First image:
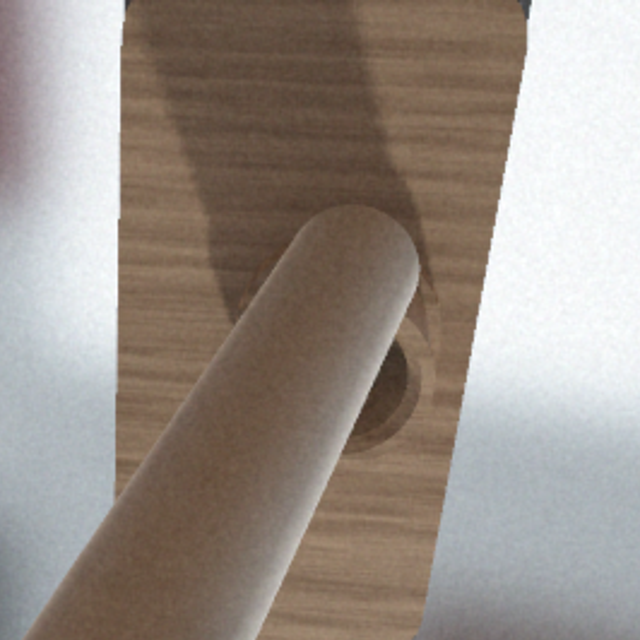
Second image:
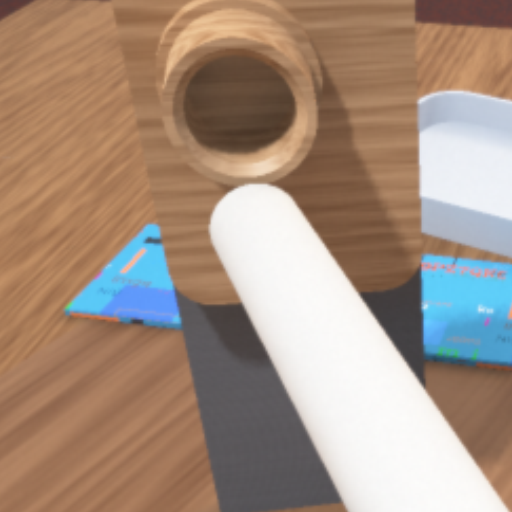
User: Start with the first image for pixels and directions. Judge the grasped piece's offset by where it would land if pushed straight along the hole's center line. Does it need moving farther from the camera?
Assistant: Yes.

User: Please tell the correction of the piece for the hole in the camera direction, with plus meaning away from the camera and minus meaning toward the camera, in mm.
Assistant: +20 mm

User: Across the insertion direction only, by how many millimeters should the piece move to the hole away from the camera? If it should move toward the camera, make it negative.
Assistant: +20 mm

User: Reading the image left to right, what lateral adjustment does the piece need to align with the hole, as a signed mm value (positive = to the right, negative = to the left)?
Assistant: -3 mm

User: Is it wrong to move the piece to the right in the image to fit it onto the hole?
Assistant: Yes

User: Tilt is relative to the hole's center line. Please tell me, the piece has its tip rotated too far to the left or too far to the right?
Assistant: Too far to the right.
